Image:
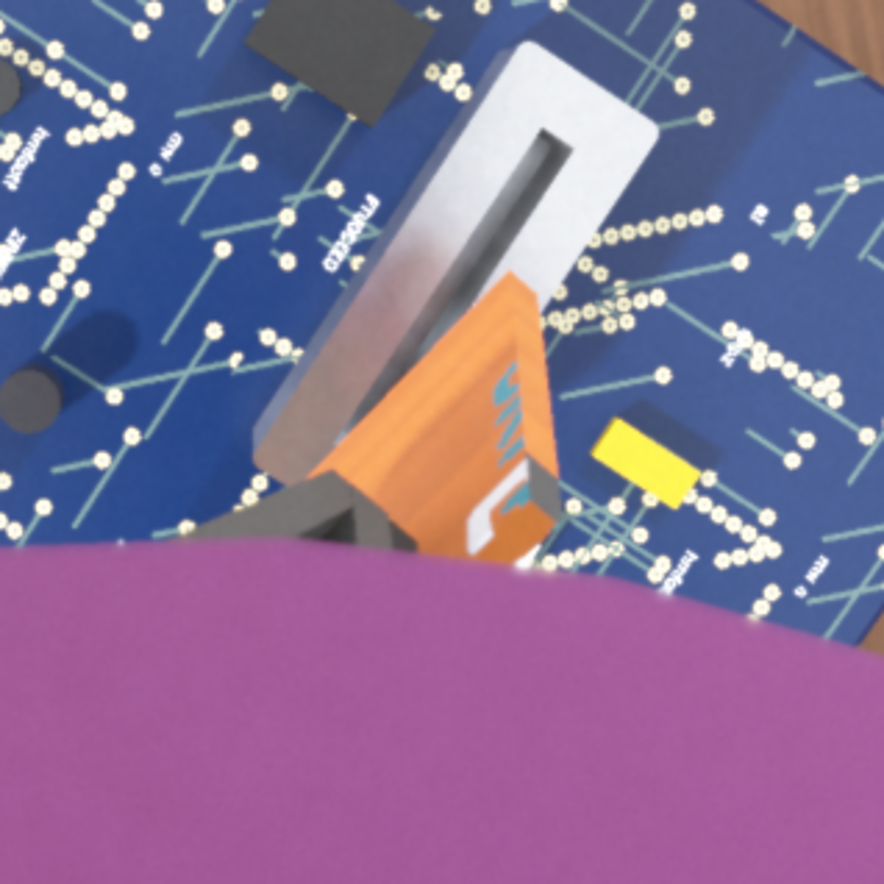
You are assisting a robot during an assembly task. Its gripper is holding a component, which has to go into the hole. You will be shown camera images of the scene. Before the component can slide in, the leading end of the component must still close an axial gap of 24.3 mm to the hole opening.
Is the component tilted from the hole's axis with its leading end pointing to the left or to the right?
Right

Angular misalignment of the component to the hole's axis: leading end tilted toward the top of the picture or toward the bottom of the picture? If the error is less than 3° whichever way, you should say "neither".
Up

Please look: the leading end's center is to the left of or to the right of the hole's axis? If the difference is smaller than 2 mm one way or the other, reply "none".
Left

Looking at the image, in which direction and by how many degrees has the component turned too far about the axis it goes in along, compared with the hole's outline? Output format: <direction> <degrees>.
clockwise 8.5

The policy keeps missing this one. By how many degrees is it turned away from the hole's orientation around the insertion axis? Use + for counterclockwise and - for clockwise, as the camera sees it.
-8.5°

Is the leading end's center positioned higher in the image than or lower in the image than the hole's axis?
Lower

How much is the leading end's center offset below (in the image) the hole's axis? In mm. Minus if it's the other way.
5.8

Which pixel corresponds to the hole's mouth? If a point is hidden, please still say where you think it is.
(453, 297)

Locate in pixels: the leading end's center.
(376, 430)

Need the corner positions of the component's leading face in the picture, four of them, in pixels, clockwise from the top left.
(509, 268), (537, 292), (252, 582), (225, 560)

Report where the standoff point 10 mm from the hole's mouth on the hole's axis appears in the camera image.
(465, 309)

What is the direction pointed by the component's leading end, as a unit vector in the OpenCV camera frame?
[0.08, -0.44, 0.89]

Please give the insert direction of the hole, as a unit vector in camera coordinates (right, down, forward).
[0.02, -0.20, 0.98]

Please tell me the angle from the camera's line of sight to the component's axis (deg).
21.5

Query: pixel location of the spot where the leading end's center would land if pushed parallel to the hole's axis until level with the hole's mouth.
(358, 386)

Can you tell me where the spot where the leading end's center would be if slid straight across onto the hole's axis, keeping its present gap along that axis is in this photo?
(486, 327)

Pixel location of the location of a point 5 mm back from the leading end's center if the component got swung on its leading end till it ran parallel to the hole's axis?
(381, 441)
